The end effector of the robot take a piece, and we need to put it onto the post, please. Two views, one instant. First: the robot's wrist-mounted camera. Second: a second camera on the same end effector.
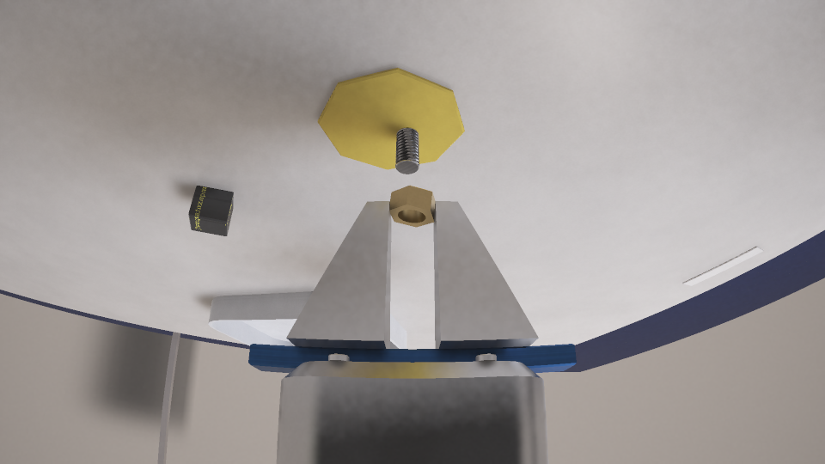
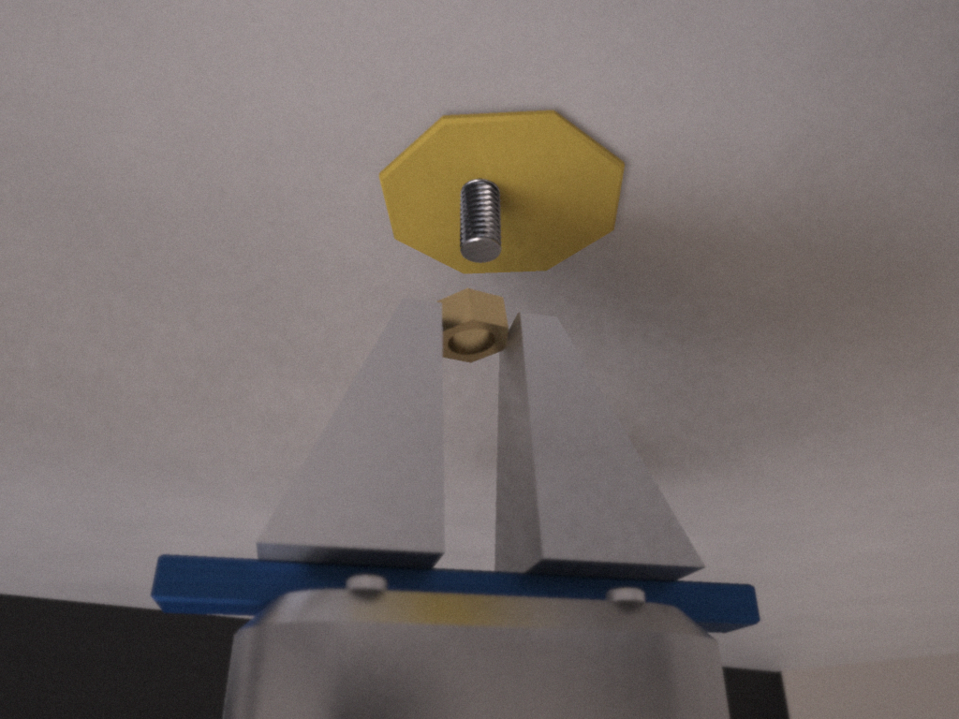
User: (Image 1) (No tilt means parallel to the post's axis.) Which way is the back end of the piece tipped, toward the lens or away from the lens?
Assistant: Away from the lens

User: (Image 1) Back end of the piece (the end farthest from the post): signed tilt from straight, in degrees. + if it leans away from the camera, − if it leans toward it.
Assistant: 3.0°

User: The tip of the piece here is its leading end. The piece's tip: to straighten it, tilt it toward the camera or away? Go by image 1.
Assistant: Away, by 3.0°.

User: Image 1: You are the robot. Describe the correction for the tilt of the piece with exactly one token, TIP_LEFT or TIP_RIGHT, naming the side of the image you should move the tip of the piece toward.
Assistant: TIP_LEFT

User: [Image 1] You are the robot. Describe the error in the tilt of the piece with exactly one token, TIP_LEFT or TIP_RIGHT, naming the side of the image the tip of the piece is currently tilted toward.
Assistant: TIP_RIGHT

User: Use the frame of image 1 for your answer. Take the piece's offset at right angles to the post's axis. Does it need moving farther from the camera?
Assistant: Yes.

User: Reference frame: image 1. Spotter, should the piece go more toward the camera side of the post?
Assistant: No

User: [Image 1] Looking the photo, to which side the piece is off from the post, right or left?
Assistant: Right

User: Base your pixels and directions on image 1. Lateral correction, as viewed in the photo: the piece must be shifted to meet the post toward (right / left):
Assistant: Left

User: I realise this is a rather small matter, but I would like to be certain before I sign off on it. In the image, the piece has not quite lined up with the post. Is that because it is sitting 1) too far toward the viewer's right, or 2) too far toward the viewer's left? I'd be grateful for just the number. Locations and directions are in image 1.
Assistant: 1
